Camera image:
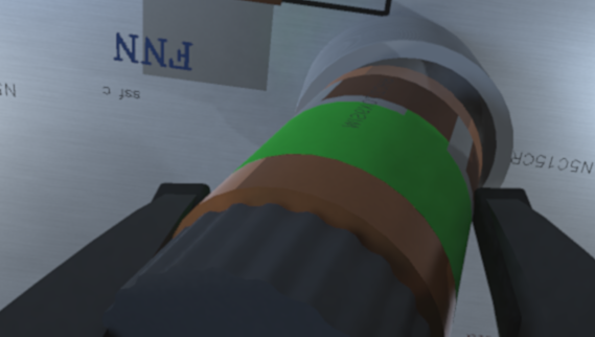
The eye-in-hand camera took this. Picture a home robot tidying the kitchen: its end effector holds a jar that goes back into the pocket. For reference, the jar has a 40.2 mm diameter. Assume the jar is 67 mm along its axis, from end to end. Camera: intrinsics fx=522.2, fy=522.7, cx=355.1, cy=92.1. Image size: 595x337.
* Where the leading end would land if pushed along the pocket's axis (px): (390, 138)
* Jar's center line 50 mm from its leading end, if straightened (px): (410, 312)
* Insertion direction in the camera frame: [0.01, -0.34, 0.94]
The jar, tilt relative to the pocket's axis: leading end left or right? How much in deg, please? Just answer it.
Right, 17 degrees
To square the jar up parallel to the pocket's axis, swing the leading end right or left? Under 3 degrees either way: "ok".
Left
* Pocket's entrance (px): (400, 149)
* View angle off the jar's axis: 29 degrees
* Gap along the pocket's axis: 5.4 mm
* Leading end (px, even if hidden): (391, 148)
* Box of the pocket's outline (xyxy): [306, 58, 496, 229]
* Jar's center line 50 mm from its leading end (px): (304, 302)
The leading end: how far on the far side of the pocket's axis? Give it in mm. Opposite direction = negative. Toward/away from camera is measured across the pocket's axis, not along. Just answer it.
-3.1
